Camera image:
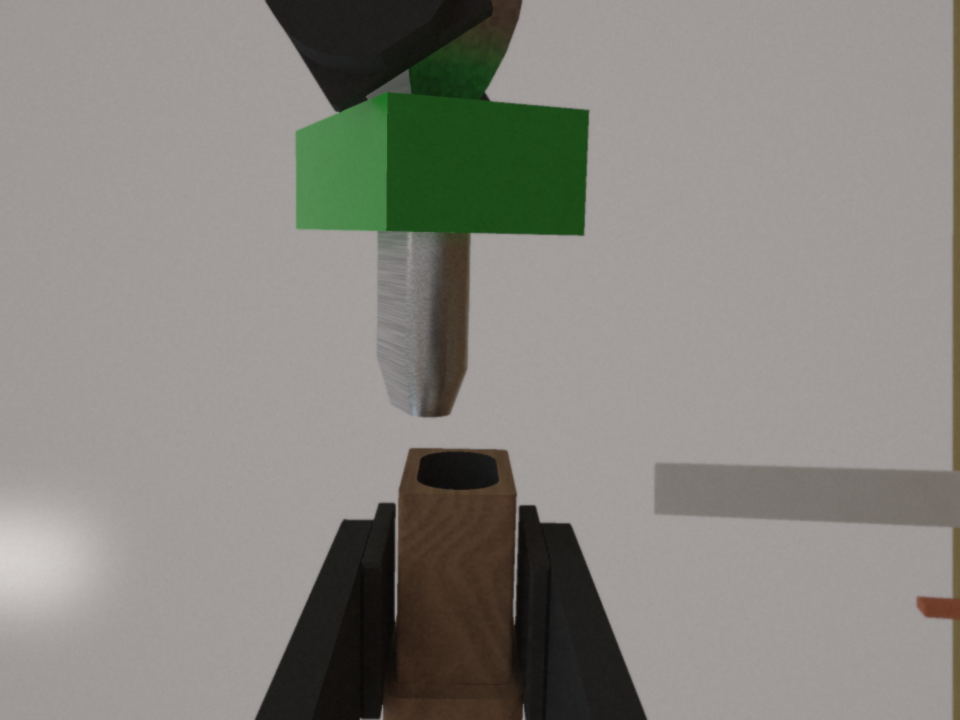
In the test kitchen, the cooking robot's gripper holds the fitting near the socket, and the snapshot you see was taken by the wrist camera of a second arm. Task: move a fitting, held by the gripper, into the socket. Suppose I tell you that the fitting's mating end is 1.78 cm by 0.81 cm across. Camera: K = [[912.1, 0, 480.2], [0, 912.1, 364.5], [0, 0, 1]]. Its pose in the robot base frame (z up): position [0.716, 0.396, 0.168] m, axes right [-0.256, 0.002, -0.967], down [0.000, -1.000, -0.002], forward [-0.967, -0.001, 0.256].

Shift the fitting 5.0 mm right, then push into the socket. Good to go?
Not yet. Turn the fitting 22.6° clockwise, as seen from its rear end. Then make that move, and push it straight in.
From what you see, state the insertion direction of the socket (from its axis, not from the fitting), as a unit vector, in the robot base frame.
[-0.12, -0.99, 0.05]
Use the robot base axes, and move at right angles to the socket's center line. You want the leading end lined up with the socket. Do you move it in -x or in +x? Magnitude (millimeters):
-x, 1.6 mm
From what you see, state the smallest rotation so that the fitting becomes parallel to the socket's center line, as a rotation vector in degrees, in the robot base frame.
[0, 0, 0]
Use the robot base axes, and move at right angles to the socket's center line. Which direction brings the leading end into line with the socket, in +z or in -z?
-z
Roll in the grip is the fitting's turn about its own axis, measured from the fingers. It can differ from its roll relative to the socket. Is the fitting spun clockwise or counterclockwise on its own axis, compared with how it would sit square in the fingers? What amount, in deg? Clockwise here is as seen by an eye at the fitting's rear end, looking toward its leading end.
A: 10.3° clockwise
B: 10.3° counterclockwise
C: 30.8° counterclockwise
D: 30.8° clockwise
C
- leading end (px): (420, 408)
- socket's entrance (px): (458, 469)
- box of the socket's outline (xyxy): [417, 451, 499, 489]
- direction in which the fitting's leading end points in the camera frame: [-0.02, 0.99, 0.14]
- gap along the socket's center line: 7.8 mm
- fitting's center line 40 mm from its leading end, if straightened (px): (424, 81)
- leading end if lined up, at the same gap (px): (459, 408)
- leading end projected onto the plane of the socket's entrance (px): (419, 468)
